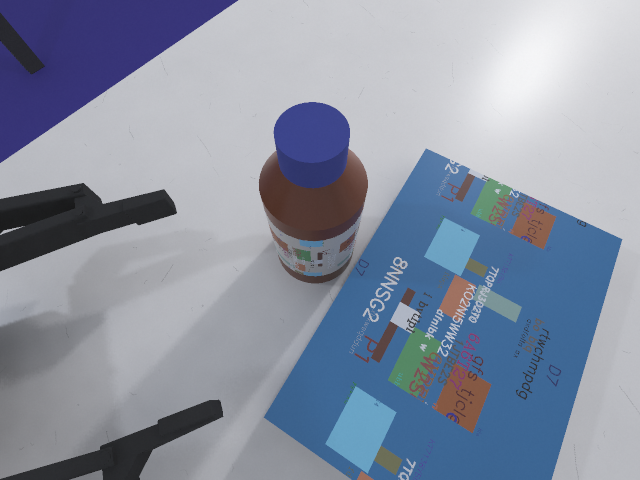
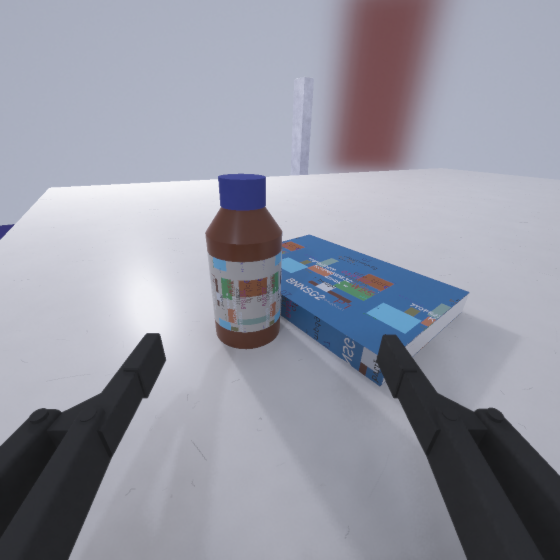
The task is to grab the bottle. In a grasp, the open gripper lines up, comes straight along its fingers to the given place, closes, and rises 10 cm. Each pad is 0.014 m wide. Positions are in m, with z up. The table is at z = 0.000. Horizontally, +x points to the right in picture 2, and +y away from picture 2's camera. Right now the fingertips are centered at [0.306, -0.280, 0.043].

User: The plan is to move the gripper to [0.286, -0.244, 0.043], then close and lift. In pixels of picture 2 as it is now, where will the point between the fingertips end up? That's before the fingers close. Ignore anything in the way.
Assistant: [240, 305]

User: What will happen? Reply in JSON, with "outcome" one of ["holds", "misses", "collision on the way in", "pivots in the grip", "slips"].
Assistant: {"outcome": "misses"}

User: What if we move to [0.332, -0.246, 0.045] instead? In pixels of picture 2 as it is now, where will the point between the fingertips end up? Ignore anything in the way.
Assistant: [318, 306]

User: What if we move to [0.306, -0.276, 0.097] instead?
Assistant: [273, 235]

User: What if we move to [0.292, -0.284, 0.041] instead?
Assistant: [240, 358]

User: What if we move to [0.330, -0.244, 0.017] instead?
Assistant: [310, 341]

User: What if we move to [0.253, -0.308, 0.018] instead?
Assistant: [143, 437]

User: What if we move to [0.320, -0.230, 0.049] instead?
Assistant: [296, 286]
